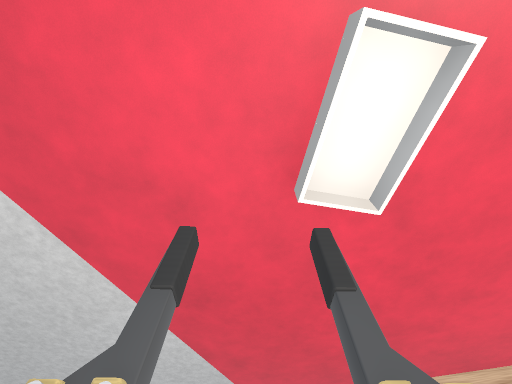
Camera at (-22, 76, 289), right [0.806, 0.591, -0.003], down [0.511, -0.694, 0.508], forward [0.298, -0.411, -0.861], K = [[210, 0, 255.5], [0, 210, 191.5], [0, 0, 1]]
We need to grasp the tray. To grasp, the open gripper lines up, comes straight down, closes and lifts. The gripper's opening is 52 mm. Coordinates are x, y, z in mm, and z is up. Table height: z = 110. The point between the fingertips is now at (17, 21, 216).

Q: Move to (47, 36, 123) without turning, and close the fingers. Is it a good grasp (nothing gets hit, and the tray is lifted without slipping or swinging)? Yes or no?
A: Yes

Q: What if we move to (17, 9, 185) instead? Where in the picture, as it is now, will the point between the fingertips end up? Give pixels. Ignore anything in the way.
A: (243, 213)

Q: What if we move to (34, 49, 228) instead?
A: (332, 232)
